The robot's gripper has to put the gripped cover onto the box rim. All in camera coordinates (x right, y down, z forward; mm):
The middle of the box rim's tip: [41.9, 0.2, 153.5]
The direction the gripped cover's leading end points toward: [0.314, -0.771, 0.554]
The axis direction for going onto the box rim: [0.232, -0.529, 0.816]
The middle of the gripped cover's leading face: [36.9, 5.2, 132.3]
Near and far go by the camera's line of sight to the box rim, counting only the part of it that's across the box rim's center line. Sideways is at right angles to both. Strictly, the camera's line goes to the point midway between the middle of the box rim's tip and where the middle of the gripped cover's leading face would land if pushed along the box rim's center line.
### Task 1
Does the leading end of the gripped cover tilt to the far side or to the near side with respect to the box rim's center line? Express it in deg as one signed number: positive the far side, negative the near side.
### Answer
-19.4
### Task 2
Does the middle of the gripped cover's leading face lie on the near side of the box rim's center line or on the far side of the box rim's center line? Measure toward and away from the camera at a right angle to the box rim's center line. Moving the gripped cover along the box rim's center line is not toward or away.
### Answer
Near side
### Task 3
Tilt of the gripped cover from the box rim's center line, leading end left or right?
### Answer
Right
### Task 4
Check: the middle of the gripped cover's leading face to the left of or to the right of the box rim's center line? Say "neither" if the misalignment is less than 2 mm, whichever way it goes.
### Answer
neither
